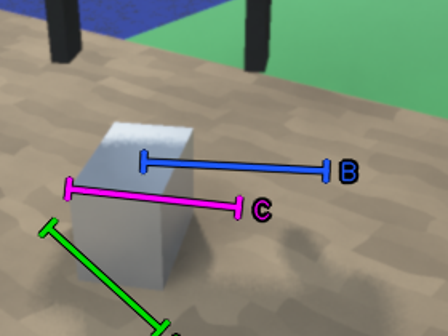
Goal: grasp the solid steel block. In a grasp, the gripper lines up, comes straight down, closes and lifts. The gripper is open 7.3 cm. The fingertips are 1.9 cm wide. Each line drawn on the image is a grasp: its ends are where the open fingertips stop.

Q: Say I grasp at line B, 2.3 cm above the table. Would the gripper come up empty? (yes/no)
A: yes
